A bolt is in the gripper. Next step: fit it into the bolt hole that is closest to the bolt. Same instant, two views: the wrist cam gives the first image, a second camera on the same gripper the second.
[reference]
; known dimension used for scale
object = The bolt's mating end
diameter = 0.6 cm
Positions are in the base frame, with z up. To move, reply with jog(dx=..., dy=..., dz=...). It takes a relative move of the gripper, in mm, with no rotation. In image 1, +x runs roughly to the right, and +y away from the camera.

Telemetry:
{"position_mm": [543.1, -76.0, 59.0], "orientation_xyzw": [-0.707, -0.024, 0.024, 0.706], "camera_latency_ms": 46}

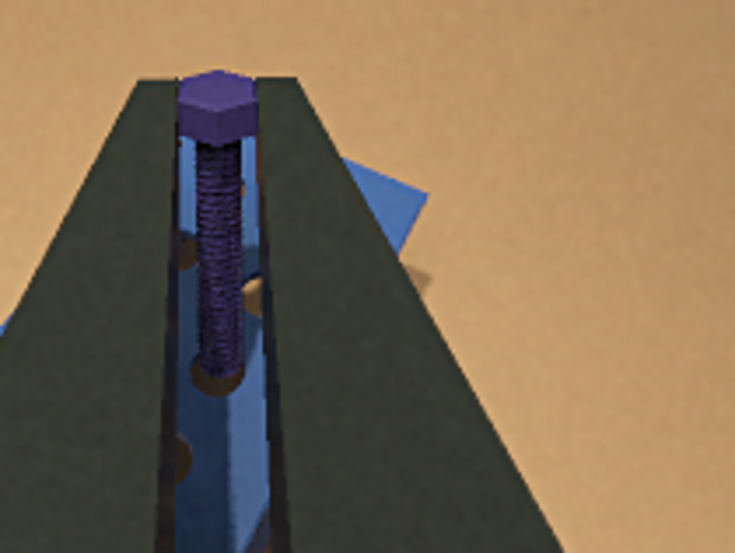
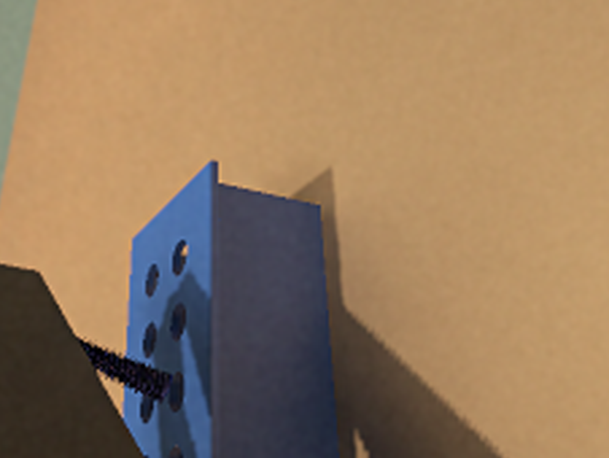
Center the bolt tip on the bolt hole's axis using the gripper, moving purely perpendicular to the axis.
jog(dx=-0.5, dy=0.2, dz=0.0)

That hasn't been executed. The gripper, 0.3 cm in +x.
jog(dx=3.0, dy=0.0, dz=0.0)

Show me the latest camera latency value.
46 ms
